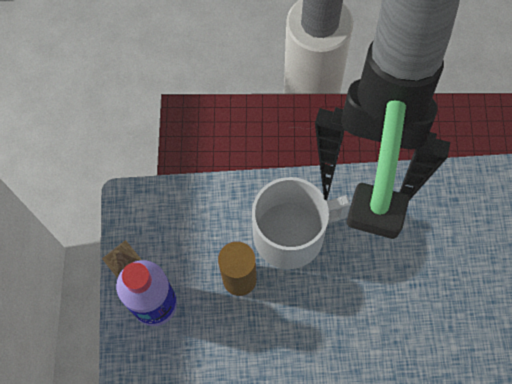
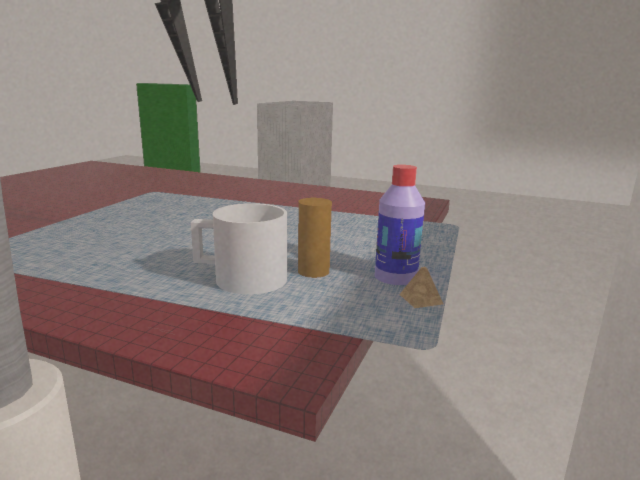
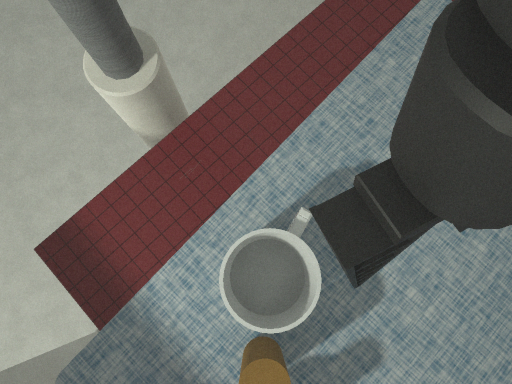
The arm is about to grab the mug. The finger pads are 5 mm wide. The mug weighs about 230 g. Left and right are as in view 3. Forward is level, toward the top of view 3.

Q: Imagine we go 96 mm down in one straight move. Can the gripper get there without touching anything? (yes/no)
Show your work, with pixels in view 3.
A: Path of the gripper's tip: [407, 254] to [358, 257]
Height above the table: 207 mm to 111 mm
Nothing is in the way.
Answer: yes
